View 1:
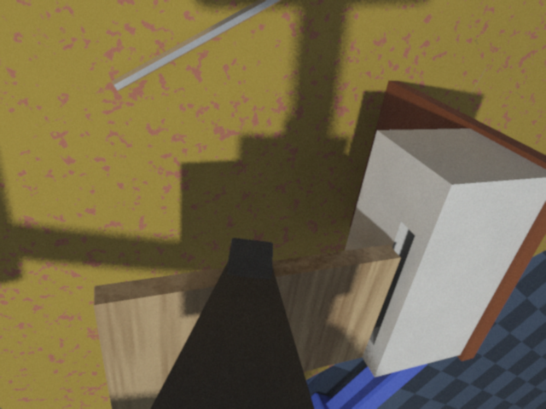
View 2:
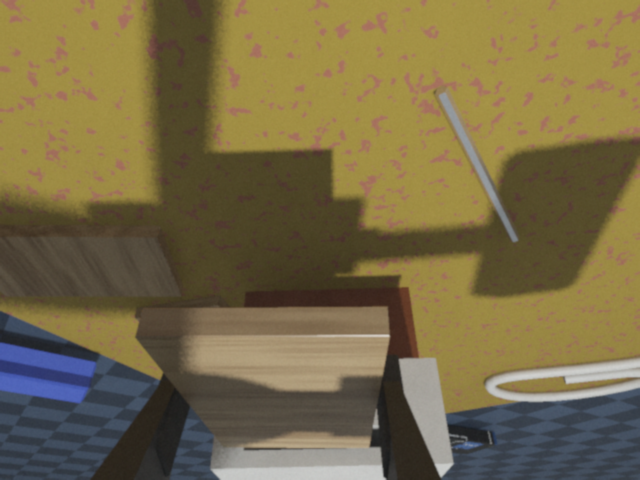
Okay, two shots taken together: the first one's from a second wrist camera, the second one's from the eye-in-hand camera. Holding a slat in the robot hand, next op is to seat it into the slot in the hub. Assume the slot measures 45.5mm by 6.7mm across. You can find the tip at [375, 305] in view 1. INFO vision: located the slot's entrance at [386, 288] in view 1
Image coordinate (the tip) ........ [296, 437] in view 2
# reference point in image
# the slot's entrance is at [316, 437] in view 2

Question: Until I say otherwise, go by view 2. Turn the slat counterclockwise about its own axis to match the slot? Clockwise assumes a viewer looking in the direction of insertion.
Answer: Yes
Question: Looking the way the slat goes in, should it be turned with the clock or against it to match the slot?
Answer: Against it
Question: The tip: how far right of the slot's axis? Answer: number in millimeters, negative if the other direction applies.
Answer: -6
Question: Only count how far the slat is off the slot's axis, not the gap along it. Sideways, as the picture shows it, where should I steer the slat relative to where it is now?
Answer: Further right
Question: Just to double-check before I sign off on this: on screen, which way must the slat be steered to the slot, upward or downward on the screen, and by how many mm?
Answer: Upward, 1 mm
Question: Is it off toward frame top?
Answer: No
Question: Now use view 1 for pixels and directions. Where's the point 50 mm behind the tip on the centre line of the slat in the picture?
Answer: [218, 336]
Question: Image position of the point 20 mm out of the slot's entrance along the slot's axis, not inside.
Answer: [328, 298]
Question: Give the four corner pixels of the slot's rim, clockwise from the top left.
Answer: [401, 221], [415, 235], [373, 345], [363, 330]
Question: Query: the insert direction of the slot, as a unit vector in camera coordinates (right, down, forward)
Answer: [0.94, -0.08, 0.34]
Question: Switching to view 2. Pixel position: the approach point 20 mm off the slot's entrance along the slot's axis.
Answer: [313, 418]
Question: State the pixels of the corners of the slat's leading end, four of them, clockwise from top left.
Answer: [226, 428], [368, 428], [368, 448], [223, 447]
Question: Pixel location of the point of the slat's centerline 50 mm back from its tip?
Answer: [279, 379]
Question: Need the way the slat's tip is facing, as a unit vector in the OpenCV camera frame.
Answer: [0.04, 0.60, 0.80]
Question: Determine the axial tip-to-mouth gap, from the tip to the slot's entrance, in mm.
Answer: 3 mm
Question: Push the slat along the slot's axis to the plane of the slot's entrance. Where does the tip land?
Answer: [296, 440]
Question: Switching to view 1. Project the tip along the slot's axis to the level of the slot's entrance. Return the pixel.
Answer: [382, 303]
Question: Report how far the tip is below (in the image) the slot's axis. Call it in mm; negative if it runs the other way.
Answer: 4
